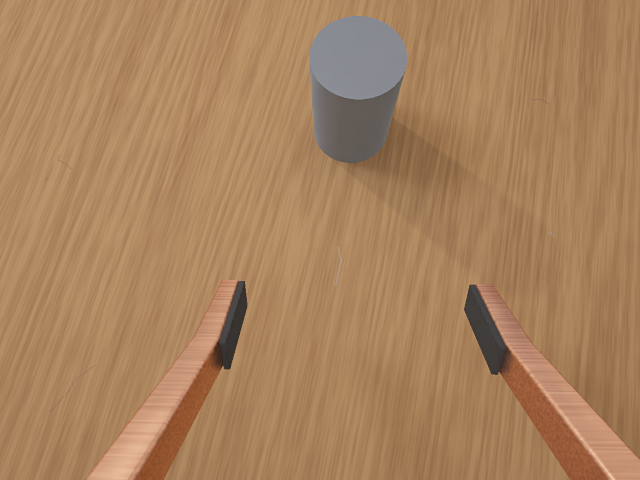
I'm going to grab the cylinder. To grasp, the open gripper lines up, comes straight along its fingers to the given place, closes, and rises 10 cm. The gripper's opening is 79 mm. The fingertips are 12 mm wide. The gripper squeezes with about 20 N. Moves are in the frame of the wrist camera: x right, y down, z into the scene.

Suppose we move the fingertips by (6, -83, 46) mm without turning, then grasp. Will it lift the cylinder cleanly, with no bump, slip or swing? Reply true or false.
true

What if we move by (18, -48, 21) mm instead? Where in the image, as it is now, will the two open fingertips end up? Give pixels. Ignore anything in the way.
(298, 169) and (492, 171)

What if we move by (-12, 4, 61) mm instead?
(244, 285) and (399, 288)
